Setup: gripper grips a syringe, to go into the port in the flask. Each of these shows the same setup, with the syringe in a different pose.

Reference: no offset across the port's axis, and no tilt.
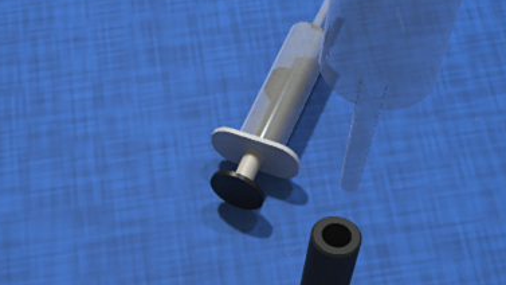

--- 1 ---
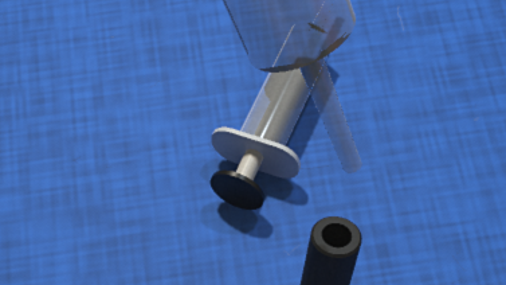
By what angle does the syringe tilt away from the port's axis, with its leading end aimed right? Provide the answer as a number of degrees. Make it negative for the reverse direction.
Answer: 28

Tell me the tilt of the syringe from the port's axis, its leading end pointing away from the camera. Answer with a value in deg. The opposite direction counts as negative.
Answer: -6

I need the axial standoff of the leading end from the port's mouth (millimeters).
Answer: 12.6 mm

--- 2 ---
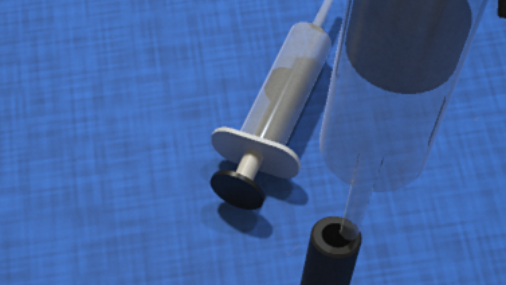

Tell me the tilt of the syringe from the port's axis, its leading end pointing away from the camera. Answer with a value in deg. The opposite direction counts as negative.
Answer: 6

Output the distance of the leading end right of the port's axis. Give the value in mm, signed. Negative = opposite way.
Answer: 1.8

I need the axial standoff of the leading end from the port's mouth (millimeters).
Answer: 0.3 mm

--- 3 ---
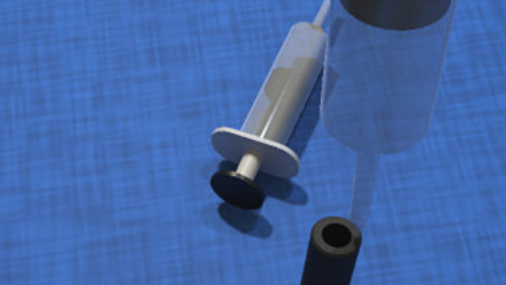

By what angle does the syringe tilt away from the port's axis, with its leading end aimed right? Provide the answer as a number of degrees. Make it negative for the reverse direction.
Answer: 4

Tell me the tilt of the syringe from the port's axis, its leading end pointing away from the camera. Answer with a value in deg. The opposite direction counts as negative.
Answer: -2

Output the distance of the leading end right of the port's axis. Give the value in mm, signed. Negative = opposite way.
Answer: 2.8

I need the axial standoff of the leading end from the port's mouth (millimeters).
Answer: 2.7 mm
